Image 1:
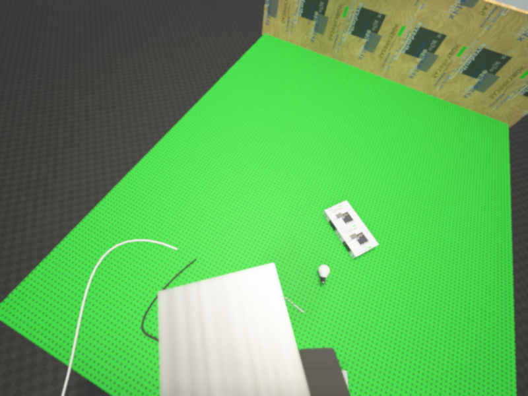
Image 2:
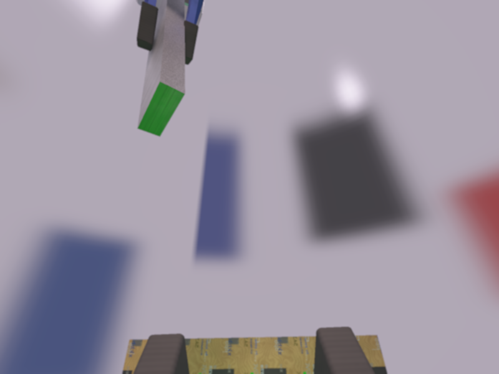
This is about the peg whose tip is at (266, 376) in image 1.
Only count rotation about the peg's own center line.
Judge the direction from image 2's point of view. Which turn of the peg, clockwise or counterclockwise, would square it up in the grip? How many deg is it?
11 deg counterclockwise
